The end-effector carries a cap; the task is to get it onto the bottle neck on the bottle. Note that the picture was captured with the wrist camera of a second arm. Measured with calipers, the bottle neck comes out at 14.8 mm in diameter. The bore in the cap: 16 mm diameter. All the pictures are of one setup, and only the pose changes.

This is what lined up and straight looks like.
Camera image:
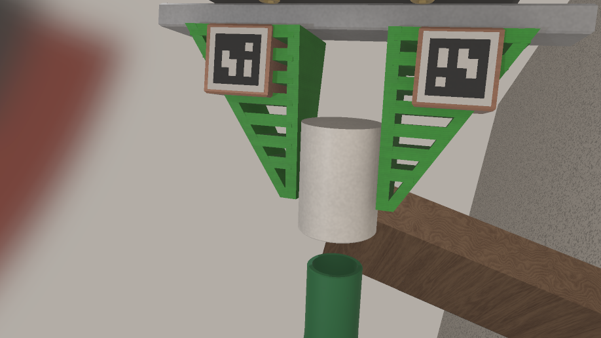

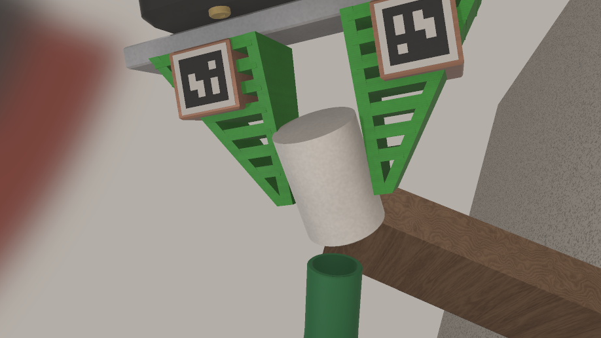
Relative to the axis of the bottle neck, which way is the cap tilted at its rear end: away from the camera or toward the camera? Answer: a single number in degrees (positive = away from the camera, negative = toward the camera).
-11
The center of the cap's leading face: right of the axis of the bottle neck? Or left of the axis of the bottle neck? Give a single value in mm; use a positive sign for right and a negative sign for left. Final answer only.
2.2
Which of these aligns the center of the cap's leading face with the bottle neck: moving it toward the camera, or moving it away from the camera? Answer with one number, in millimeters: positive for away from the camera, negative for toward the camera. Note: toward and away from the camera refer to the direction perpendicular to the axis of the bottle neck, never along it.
1.7
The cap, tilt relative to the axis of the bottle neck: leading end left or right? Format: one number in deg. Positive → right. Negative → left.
19
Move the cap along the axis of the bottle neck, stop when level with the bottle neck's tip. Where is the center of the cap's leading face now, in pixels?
(343, 268)

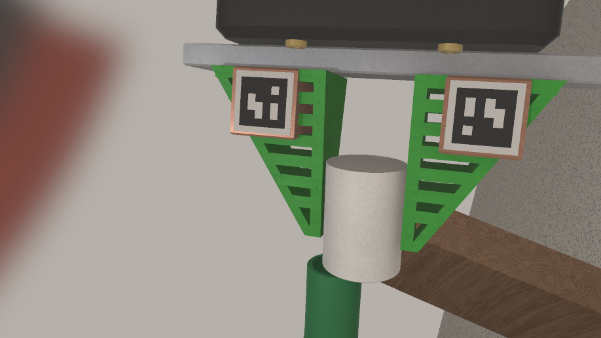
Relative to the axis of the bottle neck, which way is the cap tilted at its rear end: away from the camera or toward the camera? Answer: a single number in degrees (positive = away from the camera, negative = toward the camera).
0
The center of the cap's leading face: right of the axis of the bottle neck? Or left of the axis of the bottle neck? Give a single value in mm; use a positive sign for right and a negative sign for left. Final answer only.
6.8
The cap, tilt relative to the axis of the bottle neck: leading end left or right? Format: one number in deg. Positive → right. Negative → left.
1
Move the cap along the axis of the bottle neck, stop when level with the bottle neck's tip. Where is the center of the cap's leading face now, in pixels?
(360, 266)

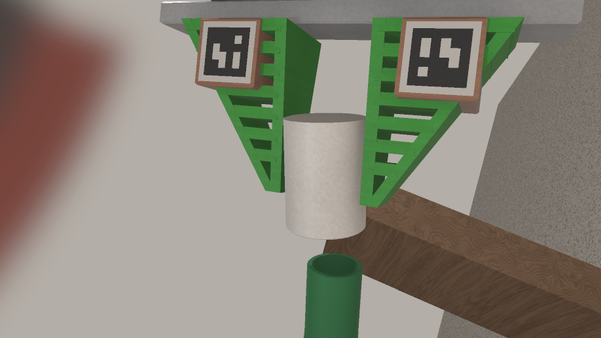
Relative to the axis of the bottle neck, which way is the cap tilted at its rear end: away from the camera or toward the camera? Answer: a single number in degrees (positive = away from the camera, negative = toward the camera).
1
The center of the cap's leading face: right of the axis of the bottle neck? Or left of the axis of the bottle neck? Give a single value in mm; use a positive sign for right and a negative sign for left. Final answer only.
-2.9
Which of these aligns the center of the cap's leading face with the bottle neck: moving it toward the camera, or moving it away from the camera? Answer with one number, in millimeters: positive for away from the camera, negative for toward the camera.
1.9
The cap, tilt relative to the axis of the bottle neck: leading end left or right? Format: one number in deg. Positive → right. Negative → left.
3
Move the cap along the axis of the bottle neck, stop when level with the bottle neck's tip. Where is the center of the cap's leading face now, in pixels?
(323, 267)

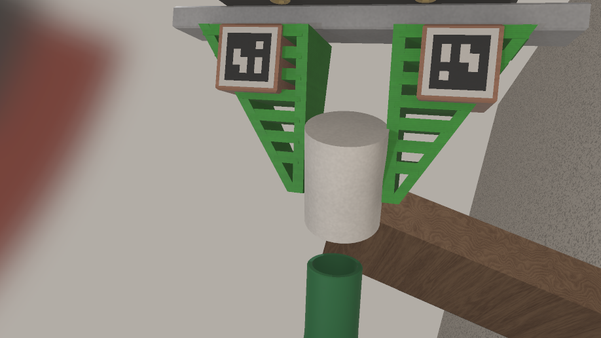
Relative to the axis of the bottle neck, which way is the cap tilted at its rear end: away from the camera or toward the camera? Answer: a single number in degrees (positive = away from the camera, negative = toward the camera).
-16
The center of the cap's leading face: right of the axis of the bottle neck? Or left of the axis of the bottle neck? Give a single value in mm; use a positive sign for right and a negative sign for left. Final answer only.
1.2
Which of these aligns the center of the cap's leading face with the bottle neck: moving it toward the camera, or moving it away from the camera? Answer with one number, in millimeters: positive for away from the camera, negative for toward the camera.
-5.4
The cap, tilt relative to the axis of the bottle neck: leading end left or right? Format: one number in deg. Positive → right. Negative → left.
0
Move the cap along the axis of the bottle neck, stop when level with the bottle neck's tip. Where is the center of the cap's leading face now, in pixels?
(339, 256)

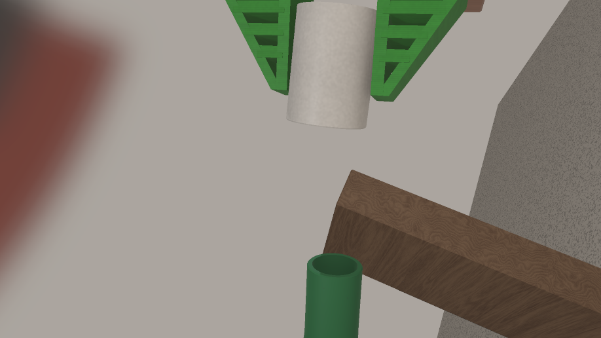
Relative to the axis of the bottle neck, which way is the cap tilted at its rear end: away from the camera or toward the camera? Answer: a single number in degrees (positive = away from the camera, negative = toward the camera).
3
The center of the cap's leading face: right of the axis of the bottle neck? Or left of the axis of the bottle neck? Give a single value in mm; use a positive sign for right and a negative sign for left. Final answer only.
-4.1
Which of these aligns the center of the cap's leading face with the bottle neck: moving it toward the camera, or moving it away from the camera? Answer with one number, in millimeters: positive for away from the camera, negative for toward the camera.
-2.7
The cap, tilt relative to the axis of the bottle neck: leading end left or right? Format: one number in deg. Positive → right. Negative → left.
-4
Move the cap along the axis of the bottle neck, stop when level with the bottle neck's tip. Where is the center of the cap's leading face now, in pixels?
(319, 259)

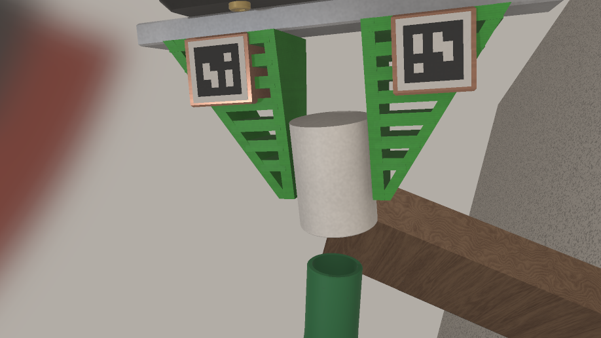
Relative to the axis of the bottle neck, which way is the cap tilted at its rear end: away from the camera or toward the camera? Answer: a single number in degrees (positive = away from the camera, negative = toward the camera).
-3
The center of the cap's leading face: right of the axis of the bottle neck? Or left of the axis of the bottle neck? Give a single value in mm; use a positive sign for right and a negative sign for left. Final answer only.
0.4
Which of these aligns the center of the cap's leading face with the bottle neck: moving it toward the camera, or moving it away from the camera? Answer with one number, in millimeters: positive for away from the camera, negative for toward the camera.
-2.1
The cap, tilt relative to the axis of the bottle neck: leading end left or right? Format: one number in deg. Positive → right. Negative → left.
7
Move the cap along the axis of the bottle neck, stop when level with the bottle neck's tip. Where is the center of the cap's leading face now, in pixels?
(336, 261)
